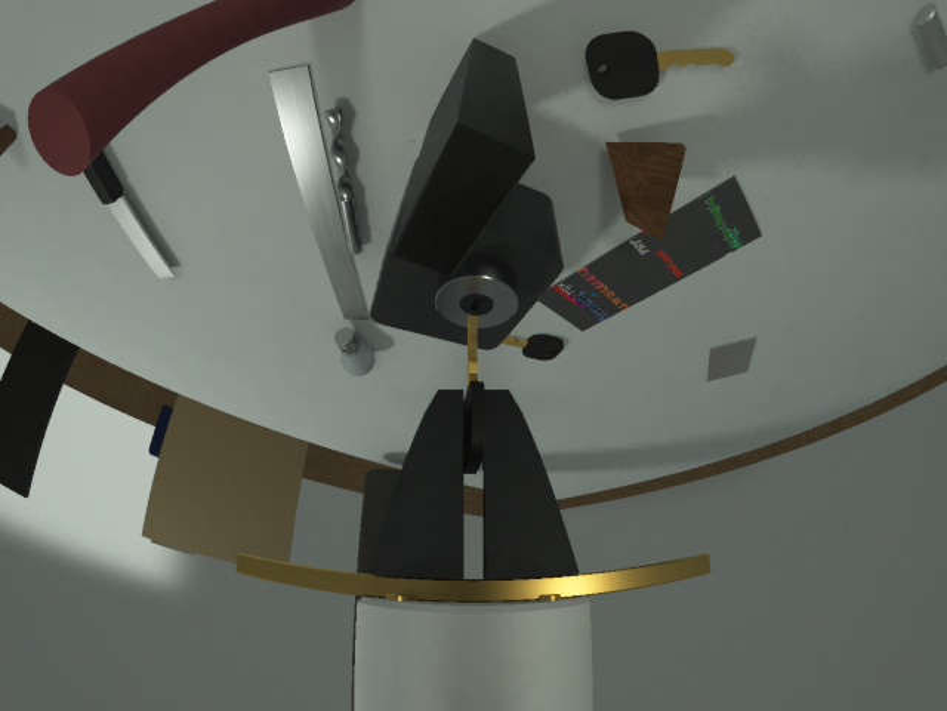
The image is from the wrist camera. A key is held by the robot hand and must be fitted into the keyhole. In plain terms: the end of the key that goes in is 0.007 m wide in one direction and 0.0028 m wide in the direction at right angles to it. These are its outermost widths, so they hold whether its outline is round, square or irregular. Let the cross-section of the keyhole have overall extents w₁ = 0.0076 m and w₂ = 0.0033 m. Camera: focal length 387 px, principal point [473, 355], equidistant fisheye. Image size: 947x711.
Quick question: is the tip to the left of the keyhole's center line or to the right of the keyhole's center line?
left
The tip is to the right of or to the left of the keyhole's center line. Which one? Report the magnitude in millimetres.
1 mm left
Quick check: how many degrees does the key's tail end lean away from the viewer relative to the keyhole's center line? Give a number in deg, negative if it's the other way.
-3
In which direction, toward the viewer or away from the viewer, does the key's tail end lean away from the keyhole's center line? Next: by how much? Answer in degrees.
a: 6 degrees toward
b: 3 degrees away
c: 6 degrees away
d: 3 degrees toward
d
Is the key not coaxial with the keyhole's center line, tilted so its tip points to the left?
yes
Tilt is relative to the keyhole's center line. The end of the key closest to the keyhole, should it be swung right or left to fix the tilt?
It should be swung right.
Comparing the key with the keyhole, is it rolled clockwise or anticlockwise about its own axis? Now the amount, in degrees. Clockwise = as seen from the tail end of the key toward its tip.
Can't tell exactly from this view: probably between 6 degrees clockwise and 24 degrees anticlockwise. A closer look or another angle would help.
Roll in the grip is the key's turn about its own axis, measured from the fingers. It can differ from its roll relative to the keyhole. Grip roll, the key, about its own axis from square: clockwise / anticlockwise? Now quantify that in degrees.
Hard to tell from this view: somewhere between 29 degrees clockwise and 1 degree anticlockwise. A closer look or another angle would help.
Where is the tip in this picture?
[472, 315]
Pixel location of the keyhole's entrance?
[476, 304]
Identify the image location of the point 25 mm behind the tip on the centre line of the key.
[472, 372]
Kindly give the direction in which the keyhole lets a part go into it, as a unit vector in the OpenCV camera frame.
[0.04, -0.85, 0.52]
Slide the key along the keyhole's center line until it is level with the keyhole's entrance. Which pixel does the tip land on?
[473, 303]
